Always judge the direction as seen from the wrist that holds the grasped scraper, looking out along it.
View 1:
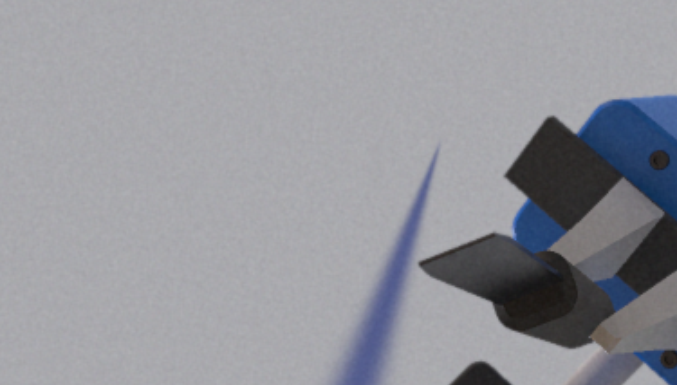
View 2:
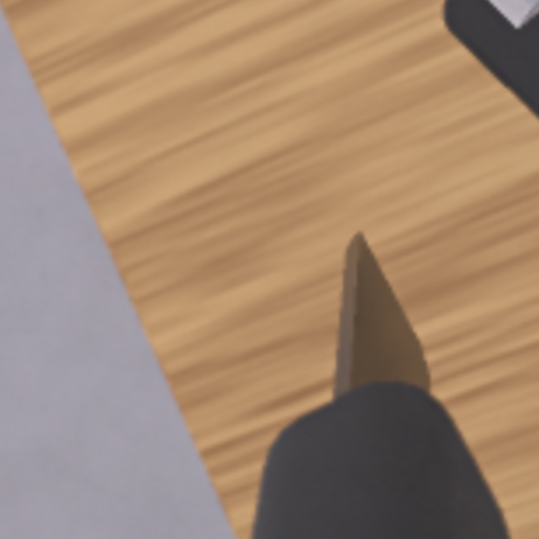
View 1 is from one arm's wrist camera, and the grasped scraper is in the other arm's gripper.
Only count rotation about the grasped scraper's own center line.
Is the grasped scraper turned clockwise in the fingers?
no

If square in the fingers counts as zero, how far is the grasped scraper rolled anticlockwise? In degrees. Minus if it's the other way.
+27.8
